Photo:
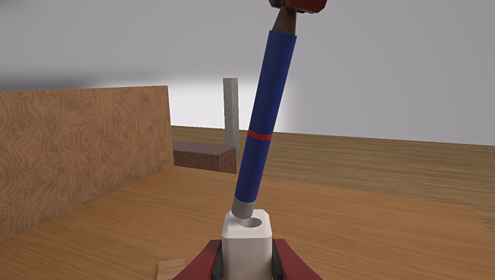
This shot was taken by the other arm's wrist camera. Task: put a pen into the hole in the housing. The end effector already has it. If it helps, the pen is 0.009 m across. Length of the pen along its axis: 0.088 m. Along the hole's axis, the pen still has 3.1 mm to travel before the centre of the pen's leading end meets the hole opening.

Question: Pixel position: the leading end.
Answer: (241, 213)
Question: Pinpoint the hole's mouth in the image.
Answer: (250, 222)
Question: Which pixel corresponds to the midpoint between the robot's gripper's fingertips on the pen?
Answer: (293, 9)
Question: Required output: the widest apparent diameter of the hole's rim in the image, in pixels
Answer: 24
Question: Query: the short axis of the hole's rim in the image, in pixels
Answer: 10
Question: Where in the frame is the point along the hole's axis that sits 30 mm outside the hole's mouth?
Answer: (249, 150)
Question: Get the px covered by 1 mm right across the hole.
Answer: 2.4
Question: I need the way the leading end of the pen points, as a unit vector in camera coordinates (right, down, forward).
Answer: [-0.20, 0.91, 0.37]
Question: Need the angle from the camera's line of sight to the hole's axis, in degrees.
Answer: 65.2
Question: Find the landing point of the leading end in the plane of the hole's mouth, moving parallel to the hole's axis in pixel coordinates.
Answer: (241, 220)
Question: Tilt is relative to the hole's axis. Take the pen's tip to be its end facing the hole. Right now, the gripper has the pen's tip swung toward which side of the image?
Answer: Left
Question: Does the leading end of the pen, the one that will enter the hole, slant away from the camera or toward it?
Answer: away
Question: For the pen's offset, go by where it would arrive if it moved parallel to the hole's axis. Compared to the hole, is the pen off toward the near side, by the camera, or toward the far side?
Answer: Toward the far side, 1.7 mm.
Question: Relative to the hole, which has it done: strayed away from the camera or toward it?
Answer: away
